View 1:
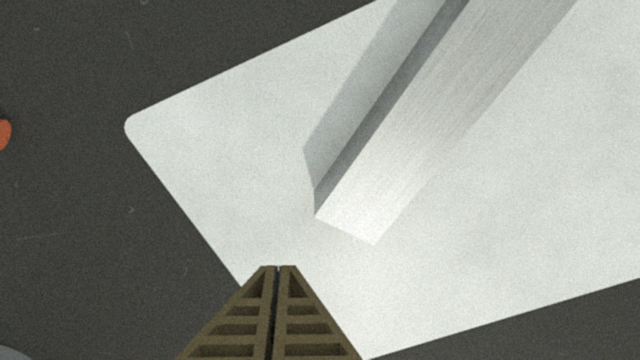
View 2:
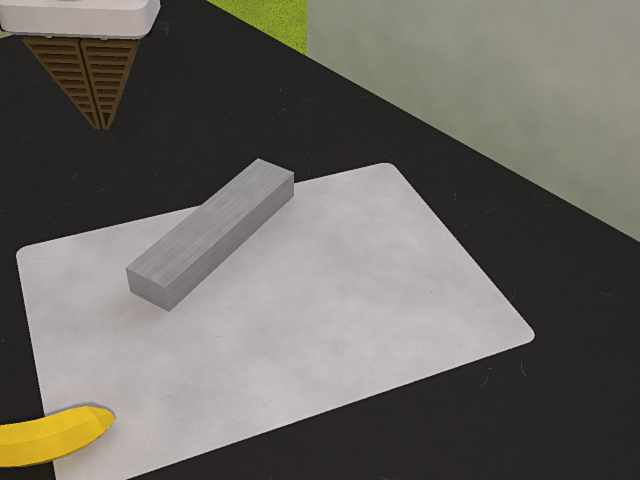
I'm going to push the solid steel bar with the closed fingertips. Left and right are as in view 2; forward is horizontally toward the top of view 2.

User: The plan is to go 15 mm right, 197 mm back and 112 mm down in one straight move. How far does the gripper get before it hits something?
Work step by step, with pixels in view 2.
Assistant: Path of the gripper's tip: (104, 124) to (89, 460)
Height above the table: 120 mm to 7 mm
After 197 mm, a finger hits the banana at (80, 418).
Answer: About 197 mm
